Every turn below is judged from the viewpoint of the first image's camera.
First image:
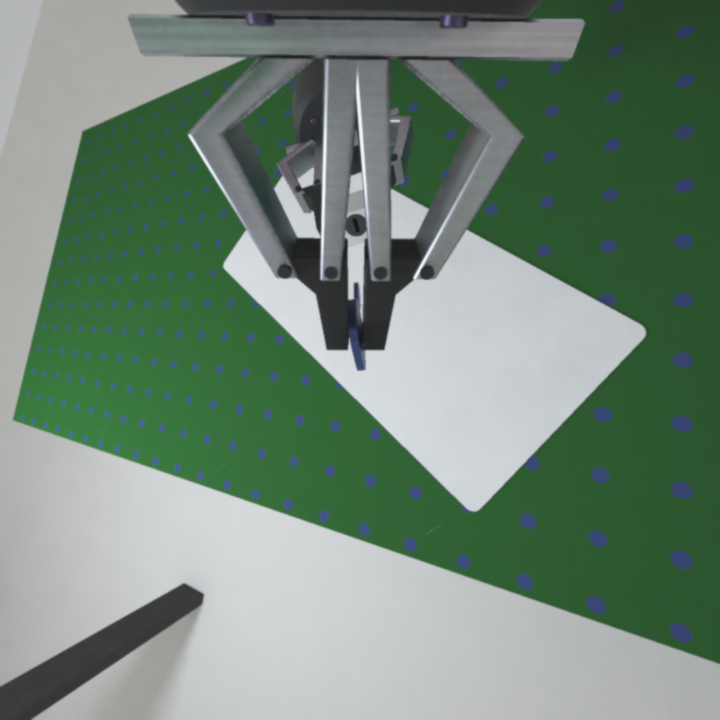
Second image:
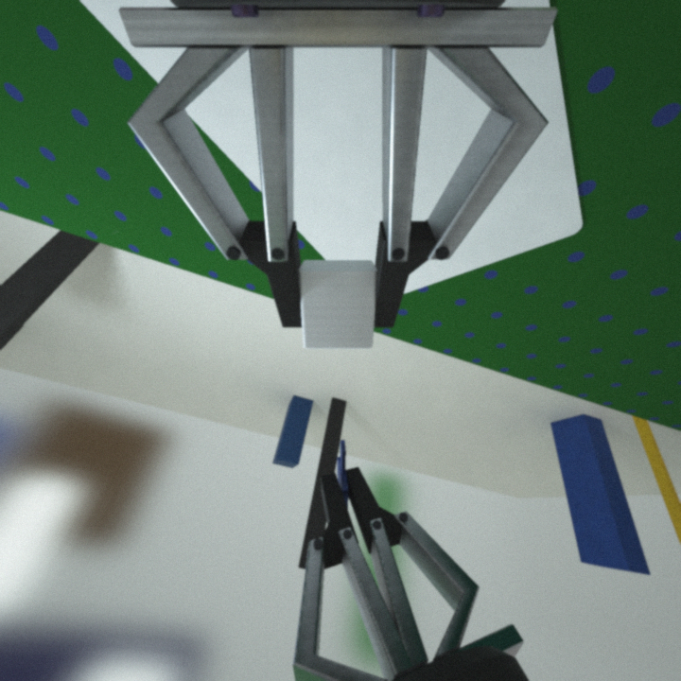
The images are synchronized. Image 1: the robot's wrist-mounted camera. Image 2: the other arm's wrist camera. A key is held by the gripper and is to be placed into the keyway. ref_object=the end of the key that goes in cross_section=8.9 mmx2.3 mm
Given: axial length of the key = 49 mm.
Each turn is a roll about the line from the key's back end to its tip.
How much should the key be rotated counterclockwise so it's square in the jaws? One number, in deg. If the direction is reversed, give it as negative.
-10
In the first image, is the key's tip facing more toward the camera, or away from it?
away
